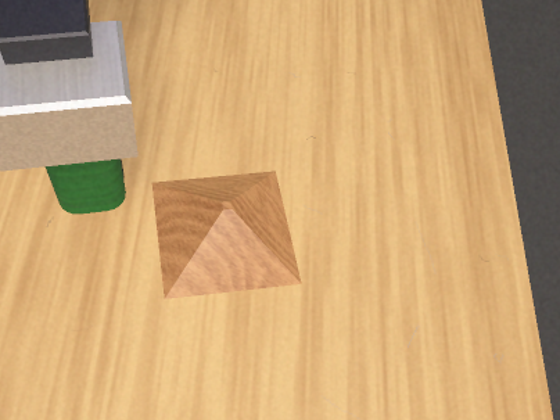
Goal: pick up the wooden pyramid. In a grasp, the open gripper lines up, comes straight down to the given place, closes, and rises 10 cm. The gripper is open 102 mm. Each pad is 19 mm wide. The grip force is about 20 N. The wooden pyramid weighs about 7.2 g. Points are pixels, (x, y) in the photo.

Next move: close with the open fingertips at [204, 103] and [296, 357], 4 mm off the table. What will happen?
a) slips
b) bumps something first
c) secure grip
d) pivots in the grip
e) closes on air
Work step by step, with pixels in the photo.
Way in: clear.
The fingers overlap it by 13 mm from their tips.
They meet a corner or a slope.
That's too steep for friction to hold.
Answer: a
